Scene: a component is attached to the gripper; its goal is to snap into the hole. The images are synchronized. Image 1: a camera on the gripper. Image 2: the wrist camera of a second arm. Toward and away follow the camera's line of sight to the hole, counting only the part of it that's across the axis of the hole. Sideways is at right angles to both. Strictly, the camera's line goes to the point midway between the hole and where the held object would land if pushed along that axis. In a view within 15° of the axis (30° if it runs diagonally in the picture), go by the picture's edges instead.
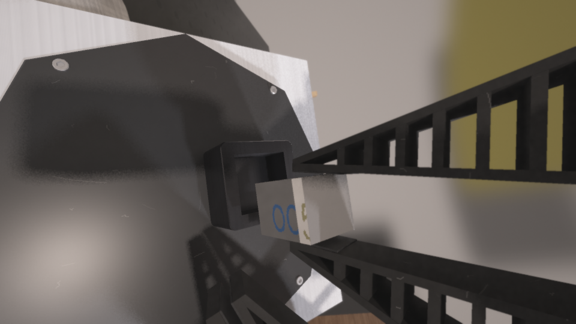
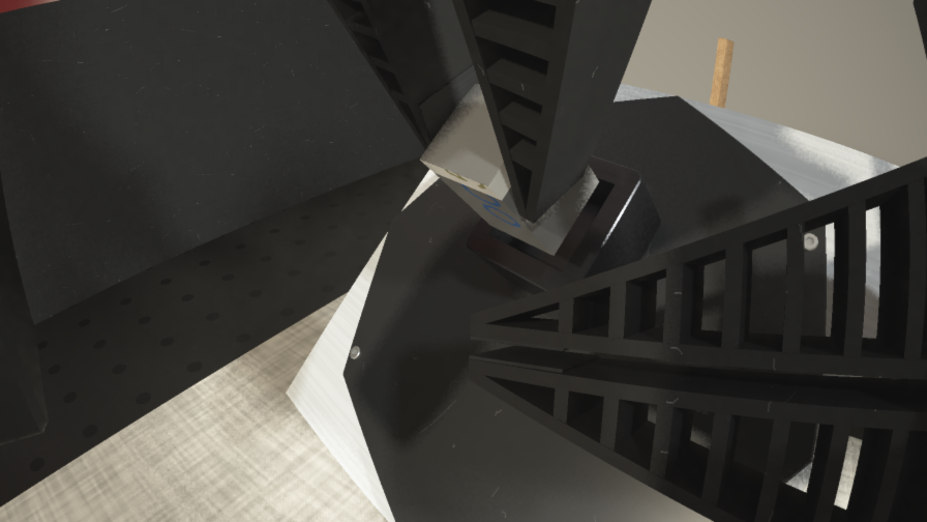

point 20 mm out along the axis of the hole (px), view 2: [516, 170]
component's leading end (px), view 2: [543, 204]
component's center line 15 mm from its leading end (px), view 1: [302, 204]

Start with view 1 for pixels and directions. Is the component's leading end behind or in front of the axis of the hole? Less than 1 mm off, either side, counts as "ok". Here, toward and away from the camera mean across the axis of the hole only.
in front

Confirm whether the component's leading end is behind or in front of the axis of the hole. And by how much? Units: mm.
3.7 mm in front

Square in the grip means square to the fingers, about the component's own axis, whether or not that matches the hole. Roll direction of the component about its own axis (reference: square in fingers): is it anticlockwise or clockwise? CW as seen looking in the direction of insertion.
anticlockwise
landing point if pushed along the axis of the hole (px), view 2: [570, 237]
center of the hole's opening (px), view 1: [264, 181]
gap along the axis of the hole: 17.3 mm

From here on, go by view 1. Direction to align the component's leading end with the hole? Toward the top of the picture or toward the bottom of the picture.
up

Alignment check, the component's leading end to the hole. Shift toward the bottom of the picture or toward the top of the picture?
up
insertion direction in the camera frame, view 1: [-0.58, 0.13, 0.80]
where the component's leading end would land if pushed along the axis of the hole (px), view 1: [258, 204]

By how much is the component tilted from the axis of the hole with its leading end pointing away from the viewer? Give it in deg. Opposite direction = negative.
0
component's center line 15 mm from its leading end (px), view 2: [513, 168]
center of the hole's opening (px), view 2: [549, 210]

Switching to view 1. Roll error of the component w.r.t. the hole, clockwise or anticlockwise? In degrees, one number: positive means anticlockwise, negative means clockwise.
0
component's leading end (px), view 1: [279, 204]
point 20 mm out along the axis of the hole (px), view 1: [288, 177]

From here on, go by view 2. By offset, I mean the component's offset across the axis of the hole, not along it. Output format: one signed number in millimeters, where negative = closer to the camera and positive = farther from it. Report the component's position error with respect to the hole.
-11.2

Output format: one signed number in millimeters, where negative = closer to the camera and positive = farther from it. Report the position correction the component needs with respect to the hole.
11.2
